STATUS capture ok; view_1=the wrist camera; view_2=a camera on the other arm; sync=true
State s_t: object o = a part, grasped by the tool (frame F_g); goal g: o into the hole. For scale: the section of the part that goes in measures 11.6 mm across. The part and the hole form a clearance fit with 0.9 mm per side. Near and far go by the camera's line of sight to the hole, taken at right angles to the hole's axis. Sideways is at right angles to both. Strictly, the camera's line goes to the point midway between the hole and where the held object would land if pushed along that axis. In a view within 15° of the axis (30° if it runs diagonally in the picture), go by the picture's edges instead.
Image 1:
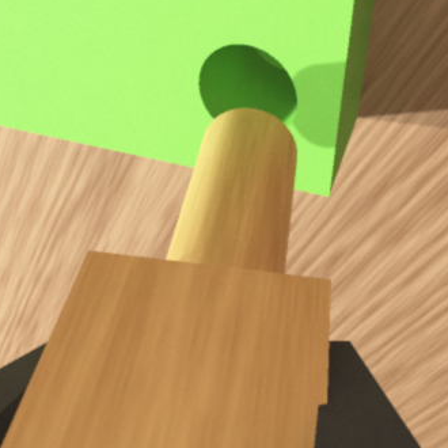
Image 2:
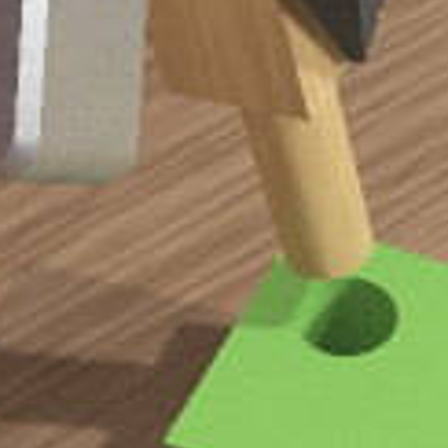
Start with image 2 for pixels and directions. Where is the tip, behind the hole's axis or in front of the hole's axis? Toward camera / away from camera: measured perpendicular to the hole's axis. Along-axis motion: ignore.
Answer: Behind
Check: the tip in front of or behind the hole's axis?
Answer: Behind
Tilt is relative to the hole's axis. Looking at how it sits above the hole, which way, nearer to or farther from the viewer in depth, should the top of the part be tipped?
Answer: Toward the viewer
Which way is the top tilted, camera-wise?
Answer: Away from the camera.
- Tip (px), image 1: (250, 151)
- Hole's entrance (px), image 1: (247, 94)
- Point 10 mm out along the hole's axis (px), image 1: (223, 132)
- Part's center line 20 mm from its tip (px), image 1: (229, 255)
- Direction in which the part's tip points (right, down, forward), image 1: [0.00, -0.70, 0.71]
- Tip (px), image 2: (328, 247)
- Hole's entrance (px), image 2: (346, 316)
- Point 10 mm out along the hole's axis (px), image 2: (345, 264)
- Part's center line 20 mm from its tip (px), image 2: (296, 131)
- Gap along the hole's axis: 10 mm
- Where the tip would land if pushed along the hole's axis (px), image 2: (329, 297)
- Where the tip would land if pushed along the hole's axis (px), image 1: (271, 114)
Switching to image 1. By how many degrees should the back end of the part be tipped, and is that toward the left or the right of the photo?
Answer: 9°, toward the left.
